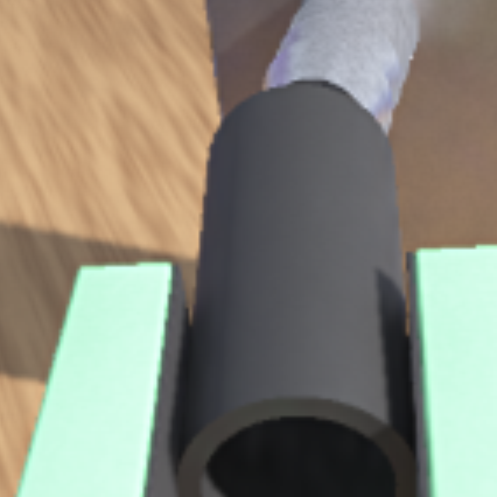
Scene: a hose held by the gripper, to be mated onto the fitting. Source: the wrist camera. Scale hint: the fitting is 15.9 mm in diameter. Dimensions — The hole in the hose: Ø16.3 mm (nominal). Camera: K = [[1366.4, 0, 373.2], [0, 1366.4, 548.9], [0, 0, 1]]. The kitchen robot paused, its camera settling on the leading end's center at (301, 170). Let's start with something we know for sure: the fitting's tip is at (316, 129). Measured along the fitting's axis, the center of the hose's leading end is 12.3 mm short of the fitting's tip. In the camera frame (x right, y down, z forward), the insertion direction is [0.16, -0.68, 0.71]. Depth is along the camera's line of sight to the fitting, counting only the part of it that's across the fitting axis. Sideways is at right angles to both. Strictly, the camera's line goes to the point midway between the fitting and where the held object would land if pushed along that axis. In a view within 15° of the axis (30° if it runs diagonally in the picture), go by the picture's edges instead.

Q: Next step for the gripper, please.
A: Tilt the hose's rear end 11 degrees to the left, pivoting on its leading end. Move the hose 1.6 mm further from the camera. Then guide it straight on.
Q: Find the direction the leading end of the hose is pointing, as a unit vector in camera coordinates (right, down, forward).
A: [-0.03, -0.73, 0.69]
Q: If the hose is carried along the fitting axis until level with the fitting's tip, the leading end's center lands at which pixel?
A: (322, 118)
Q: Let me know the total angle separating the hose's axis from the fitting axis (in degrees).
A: 12 degrees
